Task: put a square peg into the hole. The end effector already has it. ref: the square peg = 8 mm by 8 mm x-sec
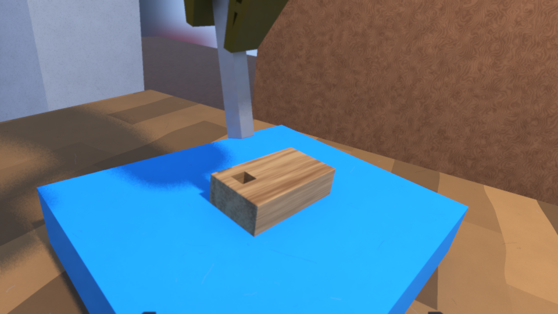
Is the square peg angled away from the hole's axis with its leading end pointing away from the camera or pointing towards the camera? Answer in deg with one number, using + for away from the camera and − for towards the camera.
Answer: -14
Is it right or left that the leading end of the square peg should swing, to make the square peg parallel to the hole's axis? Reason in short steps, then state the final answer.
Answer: Leading end at (241,137)
50 mm back along its center line: (227,11)
If it were straight, that would be at (251,9)
The difference has a component of 24.8 px left
At about 2.69 px/mm, that's 24.8 / 2.69 = 9.2 mm
Its top leans asin(9.2 / 50) = 11° that way, so its leading end points right
Final answer: Left
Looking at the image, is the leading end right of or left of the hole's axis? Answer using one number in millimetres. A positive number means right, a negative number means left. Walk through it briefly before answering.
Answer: Leading end at (241,137), hole at (243,177)
Gap along the axis ≈ 21.3 mm
Pushed straight in, it lands at (237,180)
Its miss has a component of 5.6 px left
Scale that way ≈ 2.18 px/mm
Offset = 5.6 / 2.18 = 2.6 mm
Final answer: -2.6
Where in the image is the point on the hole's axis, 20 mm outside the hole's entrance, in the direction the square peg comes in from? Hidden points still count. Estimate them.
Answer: (247,138)
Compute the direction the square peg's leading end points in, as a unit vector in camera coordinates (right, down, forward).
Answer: [0.08, 0.97, 0.22]
